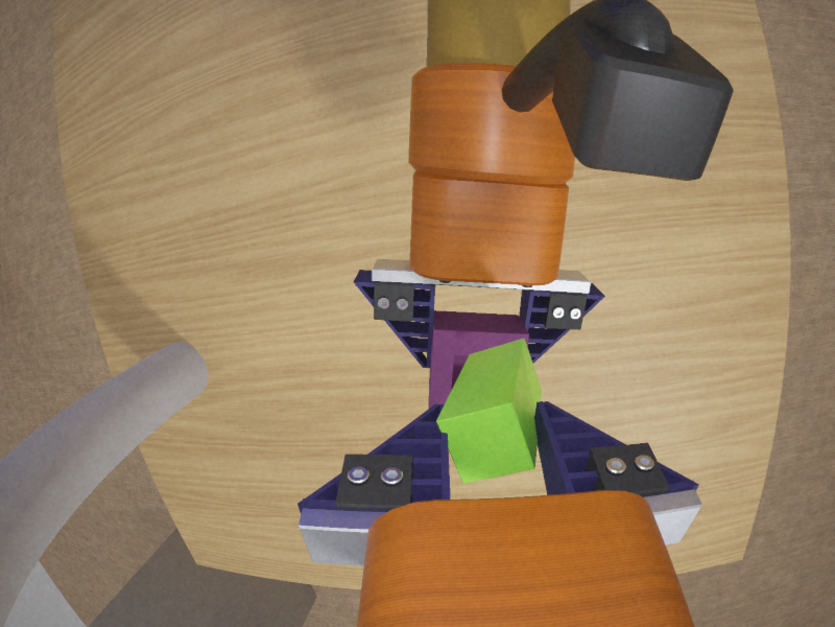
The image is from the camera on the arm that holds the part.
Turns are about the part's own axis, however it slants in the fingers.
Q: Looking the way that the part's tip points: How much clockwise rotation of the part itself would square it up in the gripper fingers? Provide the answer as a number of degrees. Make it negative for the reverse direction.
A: 21
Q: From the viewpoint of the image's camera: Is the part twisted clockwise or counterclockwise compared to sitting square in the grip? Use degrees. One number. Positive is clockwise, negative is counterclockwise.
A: -21
